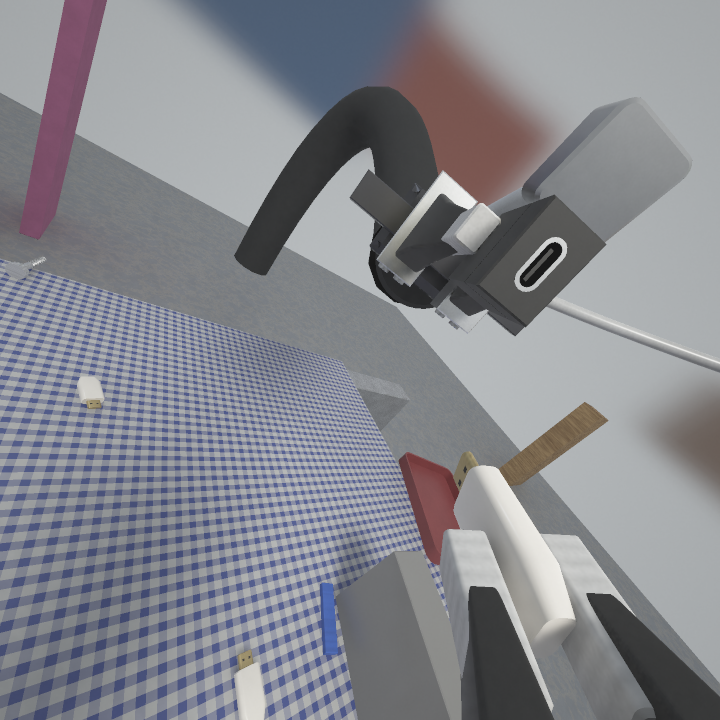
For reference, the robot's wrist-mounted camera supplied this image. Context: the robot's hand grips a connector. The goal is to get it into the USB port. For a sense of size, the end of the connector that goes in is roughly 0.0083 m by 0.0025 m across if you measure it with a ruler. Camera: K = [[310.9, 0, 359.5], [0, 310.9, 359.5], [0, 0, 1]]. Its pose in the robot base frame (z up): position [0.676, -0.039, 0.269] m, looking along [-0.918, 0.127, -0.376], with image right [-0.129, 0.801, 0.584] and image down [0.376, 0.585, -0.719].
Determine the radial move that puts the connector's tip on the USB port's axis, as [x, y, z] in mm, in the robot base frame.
[-3.9, -17.4, 39.4]

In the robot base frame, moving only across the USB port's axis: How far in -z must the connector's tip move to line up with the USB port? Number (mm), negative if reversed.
-39

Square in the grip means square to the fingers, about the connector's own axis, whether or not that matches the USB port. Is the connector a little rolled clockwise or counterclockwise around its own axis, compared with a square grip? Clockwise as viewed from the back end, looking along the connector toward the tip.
Clockwise

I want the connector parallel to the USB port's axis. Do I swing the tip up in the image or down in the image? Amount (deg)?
Down, 6 deg

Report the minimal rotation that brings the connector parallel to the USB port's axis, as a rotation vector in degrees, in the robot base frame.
[1, -1, -9]

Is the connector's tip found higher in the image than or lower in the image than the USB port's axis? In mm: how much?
Lower, 42 mm

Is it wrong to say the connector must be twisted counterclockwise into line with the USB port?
Yes

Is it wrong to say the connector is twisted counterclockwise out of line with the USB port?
No

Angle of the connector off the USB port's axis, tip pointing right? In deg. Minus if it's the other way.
-6
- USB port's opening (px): (540,265)
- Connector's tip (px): (462,465)
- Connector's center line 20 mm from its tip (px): (507,554)
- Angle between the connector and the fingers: 9 deg
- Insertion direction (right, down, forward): [0.05, -0.31, 0.95]
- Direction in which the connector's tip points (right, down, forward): [-0.06, -0.41, 0.91]

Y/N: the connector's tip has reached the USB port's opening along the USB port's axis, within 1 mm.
Yes
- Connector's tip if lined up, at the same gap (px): (541,265)
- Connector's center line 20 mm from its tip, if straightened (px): (495,544)
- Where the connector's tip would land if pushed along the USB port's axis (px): (461,463)
